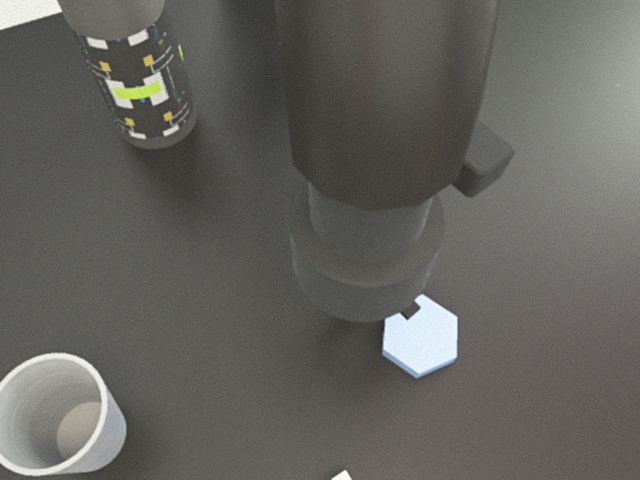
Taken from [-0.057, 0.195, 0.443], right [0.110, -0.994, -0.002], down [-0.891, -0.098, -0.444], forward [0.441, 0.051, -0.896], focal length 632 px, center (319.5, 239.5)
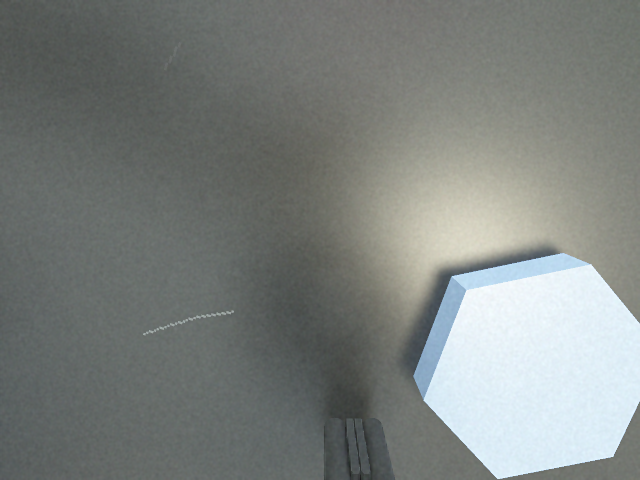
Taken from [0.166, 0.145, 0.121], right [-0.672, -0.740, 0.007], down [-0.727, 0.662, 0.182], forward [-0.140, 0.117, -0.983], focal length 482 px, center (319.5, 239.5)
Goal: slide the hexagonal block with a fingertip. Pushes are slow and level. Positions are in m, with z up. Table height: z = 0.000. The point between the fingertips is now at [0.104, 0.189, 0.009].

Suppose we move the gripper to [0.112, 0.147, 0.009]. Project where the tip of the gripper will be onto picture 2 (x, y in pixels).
[457, 320]

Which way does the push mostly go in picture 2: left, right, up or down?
up

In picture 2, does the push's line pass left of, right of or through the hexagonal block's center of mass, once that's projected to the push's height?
Left of it

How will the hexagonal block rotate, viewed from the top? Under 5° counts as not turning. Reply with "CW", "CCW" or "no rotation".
CW
